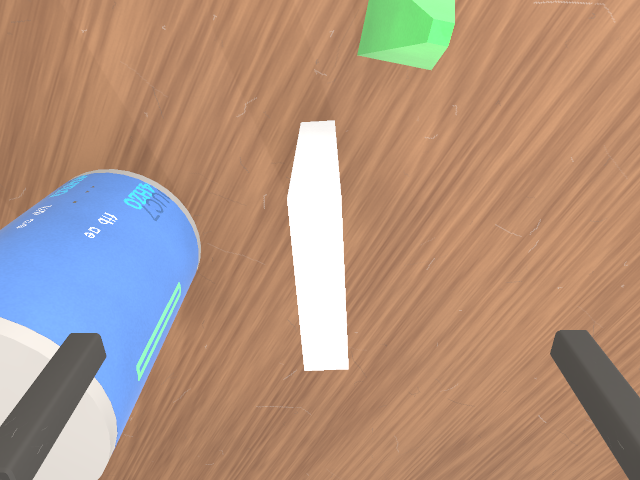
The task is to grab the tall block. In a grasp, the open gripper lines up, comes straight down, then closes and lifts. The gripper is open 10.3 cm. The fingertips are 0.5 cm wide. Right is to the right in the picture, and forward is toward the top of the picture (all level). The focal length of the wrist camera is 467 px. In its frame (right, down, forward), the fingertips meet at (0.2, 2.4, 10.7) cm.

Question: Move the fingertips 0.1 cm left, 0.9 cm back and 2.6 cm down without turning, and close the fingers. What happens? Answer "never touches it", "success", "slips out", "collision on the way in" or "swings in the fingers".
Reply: never touches it
